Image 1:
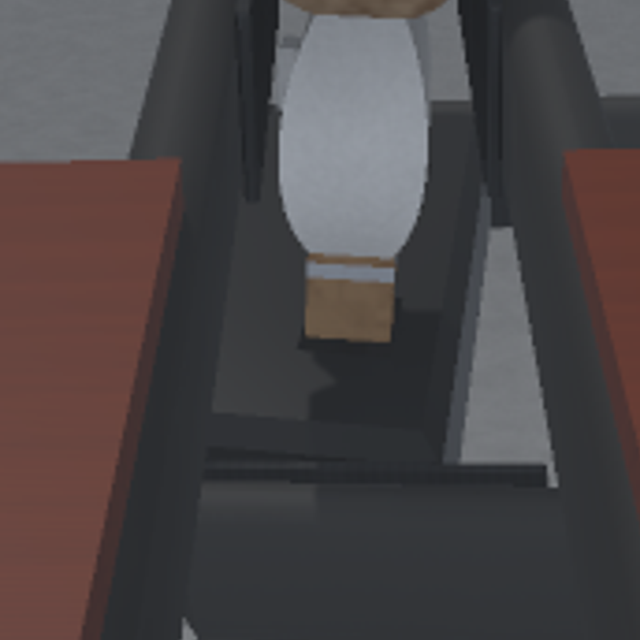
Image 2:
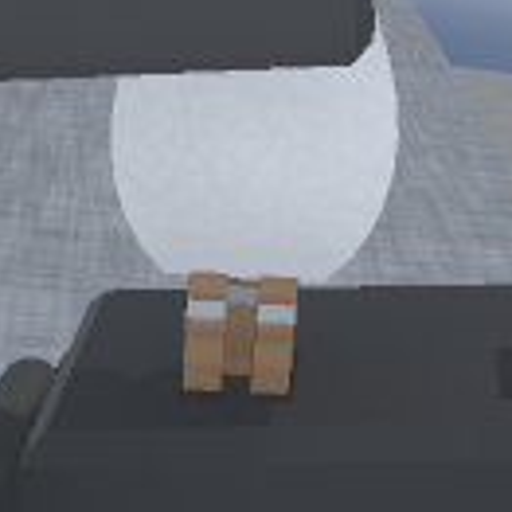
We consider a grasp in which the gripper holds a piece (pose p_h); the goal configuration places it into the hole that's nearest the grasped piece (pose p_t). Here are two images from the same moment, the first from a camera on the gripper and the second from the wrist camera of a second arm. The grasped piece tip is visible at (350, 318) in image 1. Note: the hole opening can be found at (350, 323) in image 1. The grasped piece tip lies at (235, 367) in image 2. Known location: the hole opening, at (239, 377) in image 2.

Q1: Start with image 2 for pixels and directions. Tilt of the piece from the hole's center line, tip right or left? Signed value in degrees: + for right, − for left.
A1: -7.2
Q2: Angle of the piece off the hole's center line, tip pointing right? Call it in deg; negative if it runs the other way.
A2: -7.2
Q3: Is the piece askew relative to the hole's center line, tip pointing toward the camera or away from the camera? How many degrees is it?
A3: away, 3.5 degrees
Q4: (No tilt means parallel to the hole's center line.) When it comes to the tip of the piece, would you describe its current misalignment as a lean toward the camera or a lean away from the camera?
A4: Away
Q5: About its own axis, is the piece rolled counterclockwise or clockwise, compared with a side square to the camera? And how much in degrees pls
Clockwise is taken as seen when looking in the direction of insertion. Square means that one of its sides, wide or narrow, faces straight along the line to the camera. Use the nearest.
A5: counterclockwise, 2.0 degrees
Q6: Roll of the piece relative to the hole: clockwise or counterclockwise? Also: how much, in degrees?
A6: counterclockwise, 5.4 degrees
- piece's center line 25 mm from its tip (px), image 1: (361, 67)
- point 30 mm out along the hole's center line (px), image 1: (342, 37)
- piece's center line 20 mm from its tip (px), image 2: (253, 121)
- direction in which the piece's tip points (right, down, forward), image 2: [-0.12, 0.88, 0.47]
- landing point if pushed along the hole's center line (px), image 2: (235, 377)
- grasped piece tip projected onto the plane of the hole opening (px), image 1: (350, 325)
